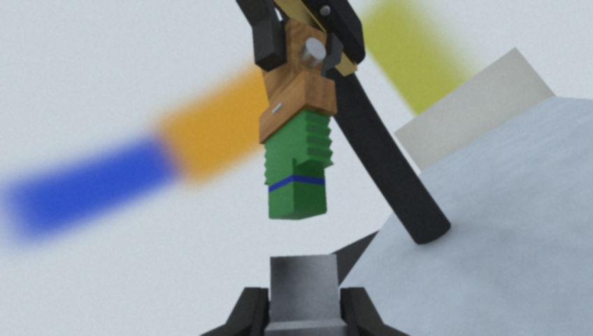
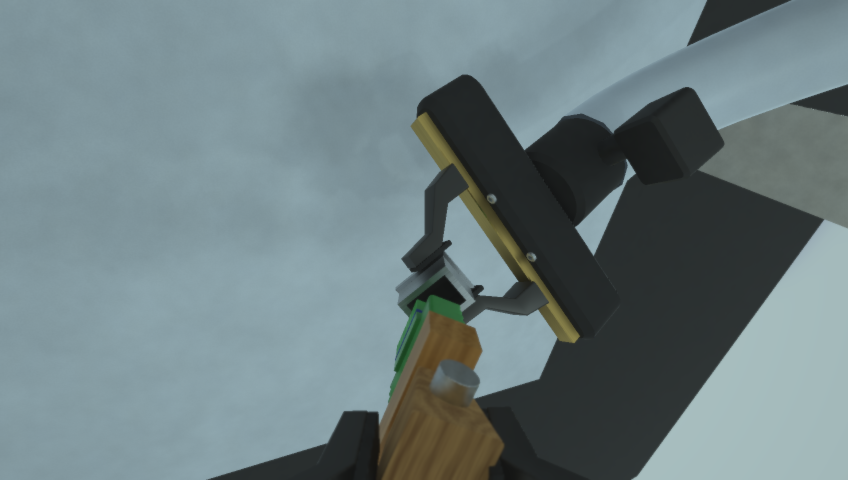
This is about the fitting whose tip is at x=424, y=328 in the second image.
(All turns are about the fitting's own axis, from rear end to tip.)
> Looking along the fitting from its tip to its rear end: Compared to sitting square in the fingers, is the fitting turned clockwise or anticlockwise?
anticlockwise
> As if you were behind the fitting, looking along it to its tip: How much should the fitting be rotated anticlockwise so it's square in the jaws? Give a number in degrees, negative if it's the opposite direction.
23
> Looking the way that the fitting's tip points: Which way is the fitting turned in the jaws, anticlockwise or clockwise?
clockwise
